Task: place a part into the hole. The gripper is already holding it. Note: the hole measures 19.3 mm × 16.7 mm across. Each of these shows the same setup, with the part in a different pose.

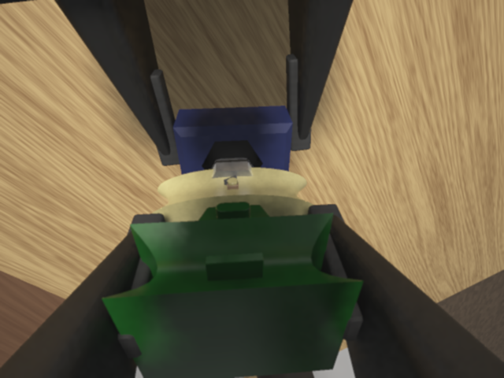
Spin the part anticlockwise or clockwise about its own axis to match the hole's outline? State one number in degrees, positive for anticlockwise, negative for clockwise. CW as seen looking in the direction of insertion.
0

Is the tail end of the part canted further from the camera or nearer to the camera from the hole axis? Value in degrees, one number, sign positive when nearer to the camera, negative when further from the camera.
0
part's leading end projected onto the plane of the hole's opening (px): (232, 164)

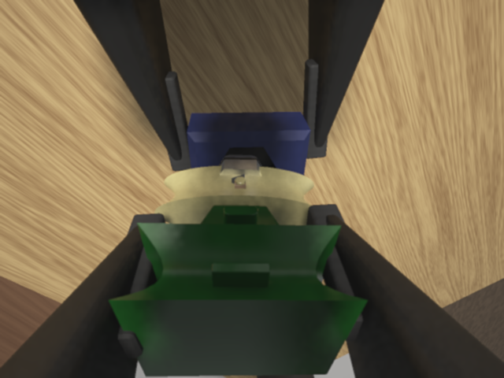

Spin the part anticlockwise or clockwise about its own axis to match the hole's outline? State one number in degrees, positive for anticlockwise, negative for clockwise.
2

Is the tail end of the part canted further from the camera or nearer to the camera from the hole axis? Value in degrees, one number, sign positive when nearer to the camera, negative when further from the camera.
-3
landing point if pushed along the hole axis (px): (240, 168)

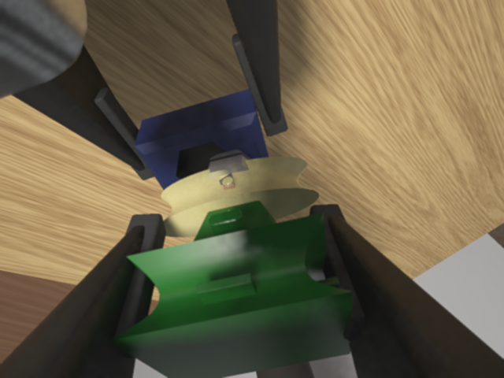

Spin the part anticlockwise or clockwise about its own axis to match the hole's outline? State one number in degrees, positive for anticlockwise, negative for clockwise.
2

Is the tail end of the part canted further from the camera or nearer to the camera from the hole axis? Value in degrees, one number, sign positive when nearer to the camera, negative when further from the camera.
0
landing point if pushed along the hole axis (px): (231, 163)

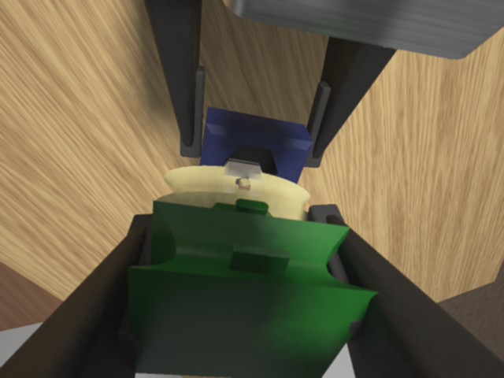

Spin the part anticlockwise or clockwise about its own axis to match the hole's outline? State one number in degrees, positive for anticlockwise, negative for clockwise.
-1

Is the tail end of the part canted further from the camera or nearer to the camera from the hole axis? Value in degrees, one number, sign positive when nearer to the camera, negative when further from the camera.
2
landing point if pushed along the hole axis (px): (238, 160)

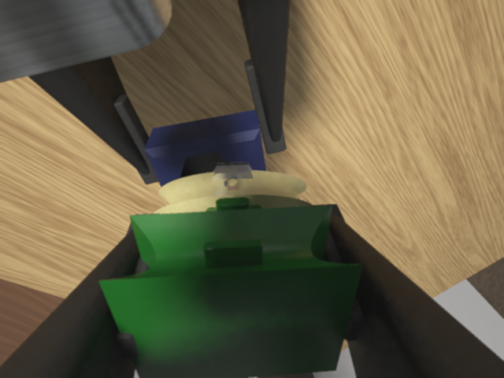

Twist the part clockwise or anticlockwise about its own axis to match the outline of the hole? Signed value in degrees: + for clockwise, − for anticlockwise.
-9

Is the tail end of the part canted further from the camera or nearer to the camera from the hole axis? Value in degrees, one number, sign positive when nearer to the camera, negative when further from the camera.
6
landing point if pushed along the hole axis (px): (232, 169)

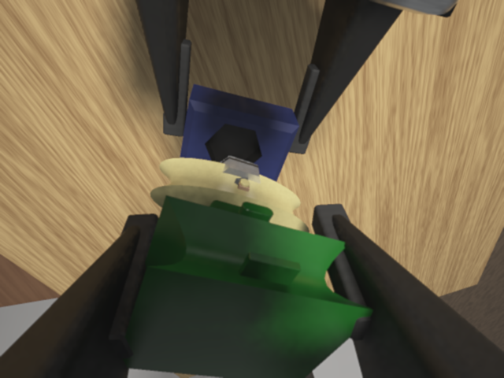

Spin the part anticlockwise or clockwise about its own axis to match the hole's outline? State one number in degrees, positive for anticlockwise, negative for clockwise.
7

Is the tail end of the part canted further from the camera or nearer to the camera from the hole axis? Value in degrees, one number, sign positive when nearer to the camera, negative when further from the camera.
1
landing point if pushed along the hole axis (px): (233, 154)
